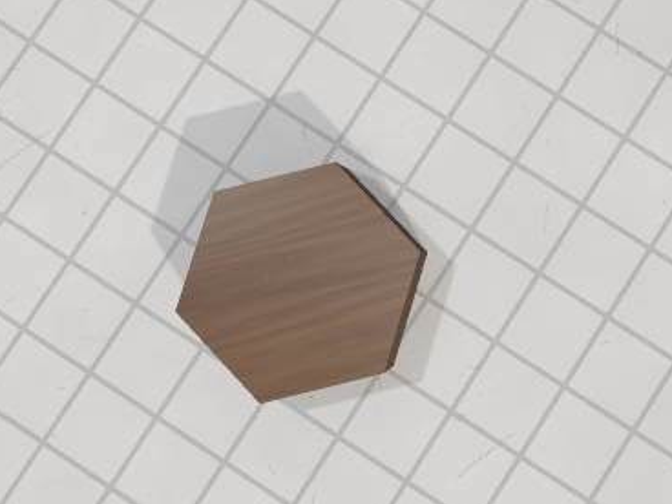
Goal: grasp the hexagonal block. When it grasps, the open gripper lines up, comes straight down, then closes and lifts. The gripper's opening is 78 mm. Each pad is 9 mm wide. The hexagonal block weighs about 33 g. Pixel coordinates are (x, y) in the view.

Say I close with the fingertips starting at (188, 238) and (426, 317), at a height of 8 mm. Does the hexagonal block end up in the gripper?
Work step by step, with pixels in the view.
Way in: clear.
The fingers overlap it by 7 mm from their tips.
Width at the pads: 65 mm
Once gripped, the pads press on it head-on.
Weight: about 33 g
Center of mass: (306, 281), 1 mm horizontally from the middle of where it's gripped
The pads can hold that.
Answer: Yes
